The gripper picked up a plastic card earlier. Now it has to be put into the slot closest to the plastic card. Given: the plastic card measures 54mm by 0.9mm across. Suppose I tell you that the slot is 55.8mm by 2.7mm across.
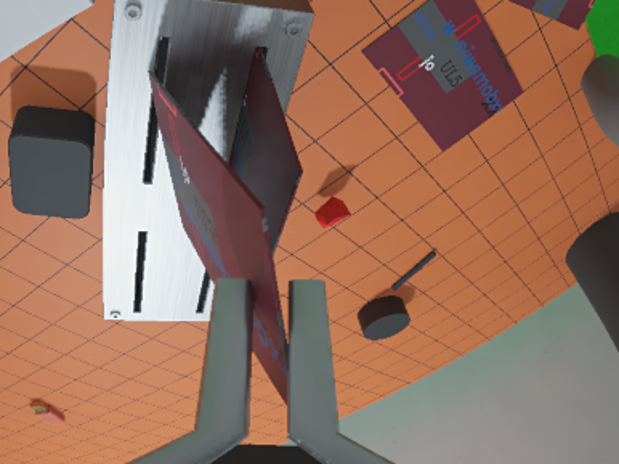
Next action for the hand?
Tilt the plastic card's tail end 12° left and 18° away from the camera, pivoting on its tip. Twist it 15° clockwise, as seen from its tail end. Shift the plastic card 3.4 mm left and 8.3 mm towards the camera. Then slide it straight in.
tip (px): (166, 154)
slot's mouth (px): (154, 117)
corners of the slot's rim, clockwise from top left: (160, 37), (169, 38), (151, 183), (143, 182)
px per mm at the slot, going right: 3.2
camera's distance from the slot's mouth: 16.7 cm
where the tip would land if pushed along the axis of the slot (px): (165, 138)
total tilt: 21°
